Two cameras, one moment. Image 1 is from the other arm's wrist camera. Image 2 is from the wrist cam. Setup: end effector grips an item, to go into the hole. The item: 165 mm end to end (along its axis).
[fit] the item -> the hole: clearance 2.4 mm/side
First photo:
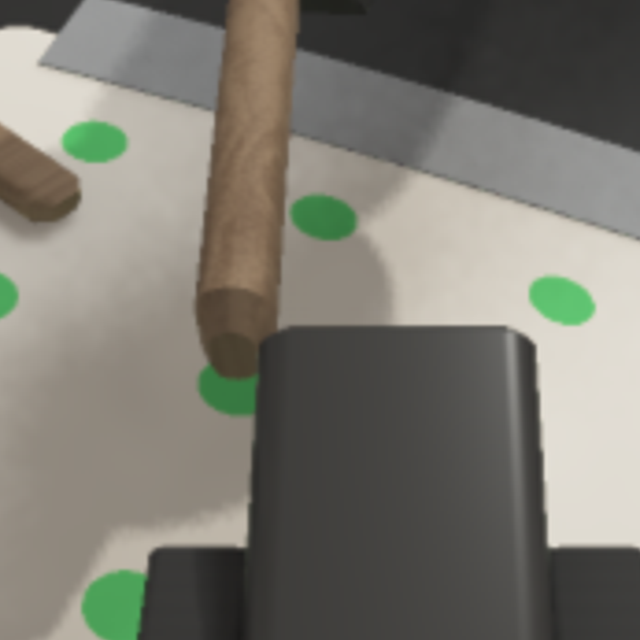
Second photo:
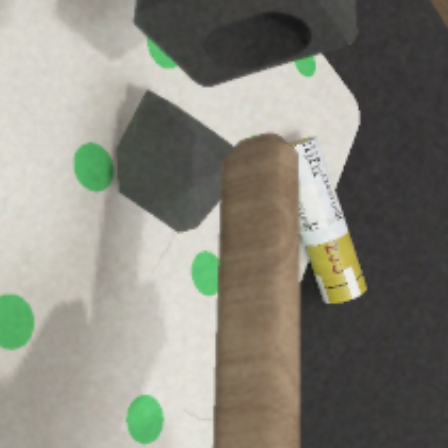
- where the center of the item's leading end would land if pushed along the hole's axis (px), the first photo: (227, 447)
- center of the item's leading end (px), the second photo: (260, 142)
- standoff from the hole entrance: 11.9 mm
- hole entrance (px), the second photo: (257, 41)
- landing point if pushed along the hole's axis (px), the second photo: (260, 95)
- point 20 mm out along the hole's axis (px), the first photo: (371, 259)
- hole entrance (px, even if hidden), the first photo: (369, 410)
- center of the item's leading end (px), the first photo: (233, 357)
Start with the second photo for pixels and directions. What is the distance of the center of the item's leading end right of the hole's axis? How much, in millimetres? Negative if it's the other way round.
0.9
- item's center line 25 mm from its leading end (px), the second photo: (258, 255)
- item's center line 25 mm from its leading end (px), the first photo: (247, 190)
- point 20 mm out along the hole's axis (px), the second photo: (255, 127)
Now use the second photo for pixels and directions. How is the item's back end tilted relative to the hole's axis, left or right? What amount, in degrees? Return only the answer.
0.0 deg
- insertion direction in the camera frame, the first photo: [0.00, 0.86, -0.50]
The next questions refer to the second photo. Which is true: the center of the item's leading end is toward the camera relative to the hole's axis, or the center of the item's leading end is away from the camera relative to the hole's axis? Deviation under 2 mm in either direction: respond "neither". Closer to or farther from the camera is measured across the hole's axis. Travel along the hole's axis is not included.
away
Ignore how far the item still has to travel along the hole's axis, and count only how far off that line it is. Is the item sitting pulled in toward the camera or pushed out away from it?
Pushed out away from the camera, 17.3 mm.
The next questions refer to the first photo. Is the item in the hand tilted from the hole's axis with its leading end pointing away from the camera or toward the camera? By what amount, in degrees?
0.0 deg
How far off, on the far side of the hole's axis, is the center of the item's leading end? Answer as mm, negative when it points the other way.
8.8
